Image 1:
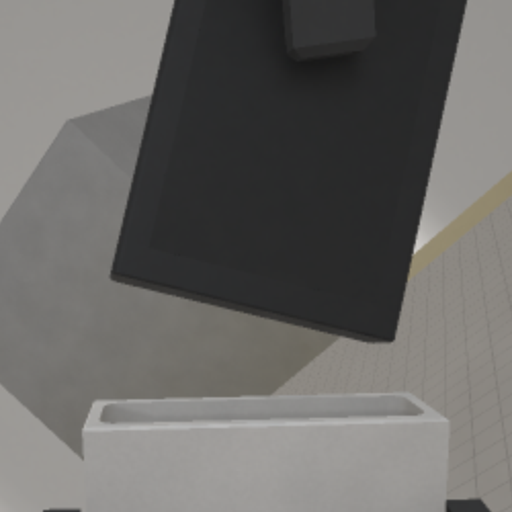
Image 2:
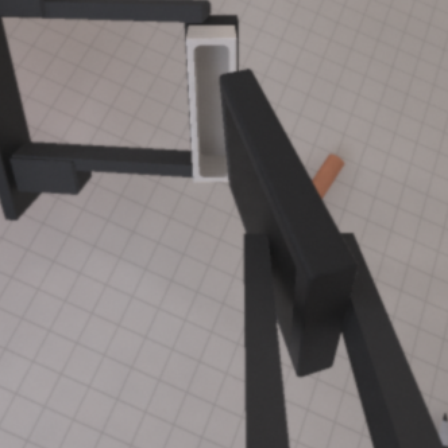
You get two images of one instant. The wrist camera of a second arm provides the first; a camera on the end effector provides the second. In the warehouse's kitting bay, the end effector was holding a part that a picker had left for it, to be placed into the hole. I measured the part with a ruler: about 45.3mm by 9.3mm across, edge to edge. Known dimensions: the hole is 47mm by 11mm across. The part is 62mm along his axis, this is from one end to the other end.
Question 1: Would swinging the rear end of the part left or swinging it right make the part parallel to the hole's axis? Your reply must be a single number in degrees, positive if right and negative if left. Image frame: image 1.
-13
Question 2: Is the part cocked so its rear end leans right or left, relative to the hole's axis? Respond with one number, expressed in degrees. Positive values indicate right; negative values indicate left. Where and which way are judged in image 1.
13
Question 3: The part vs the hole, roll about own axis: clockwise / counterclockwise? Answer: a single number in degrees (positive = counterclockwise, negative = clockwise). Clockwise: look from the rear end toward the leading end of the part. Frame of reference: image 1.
5
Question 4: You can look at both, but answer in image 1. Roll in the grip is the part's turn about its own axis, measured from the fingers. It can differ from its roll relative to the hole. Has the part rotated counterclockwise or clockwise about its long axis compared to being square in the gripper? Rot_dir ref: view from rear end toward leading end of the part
counterclockwise
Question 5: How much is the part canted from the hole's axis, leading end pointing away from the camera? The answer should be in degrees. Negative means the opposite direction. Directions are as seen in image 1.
-15
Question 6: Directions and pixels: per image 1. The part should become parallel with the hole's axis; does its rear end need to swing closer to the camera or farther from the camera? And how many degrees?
15° closer
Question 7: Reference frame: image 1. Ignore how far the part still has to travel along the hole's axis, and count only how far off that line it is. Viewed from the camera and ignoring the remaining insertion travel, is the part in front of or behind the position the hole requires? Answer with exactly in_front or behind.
behind
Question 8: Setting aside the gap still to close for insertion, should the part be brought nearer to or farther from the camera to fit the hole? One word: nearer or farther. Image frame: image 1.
nearer
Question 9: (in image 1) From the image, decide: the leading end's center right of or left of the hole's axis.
left
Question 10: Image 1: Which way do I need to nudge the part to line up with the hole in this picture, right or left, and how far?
Right, 1.2 mm
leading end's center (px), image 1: (249, 310)
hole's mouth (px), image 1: (257, 408)
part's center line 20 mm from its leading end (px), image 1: (277, 188)
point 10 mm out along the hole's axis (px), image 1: (257, 343)
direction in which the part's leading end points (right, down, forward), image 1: [-0.22, 0.97, -0.05]
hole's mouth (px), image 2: (213, 116)
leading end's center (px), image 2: (239, 133)
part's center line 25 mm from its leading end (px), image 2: (265, 194)
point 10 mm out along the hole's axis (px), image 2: (213, 129)
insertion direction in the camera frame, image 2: [-0.06, -0.46, 0.89]
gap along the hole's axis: 13.8 mm
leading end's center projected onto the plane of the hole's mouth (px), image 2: (237, 115)
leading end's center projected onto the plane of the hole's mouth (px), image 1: (250, 395)
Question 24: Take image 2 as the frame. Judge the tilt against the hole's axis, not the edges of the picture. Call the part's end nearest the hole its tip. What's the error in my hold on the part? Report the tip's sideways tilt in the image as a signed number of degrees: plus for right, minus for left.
-12°
